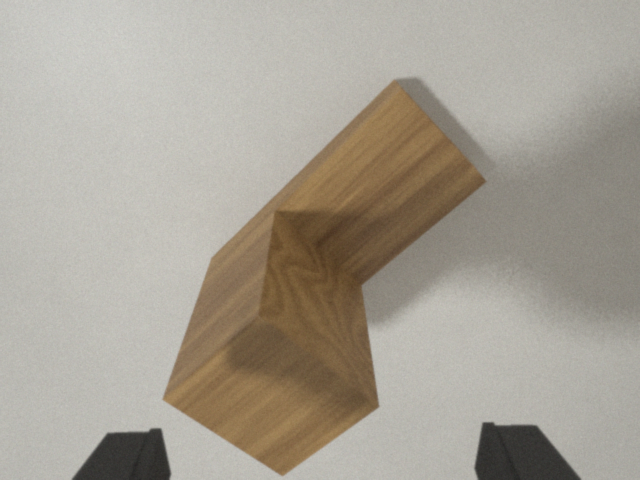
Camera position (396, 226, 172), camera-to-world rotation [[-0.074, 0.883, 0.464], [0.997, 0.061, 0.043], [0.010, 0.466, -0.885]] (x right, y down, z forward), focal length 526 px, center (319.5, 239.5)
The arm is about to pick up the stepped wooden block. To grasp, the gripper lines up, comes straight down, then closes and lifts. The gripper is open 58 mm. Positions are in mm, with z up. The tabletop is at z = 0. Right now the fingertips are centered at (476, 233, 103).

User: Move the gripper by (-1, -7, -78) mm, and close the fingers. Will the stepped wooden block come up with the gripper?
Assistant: No.
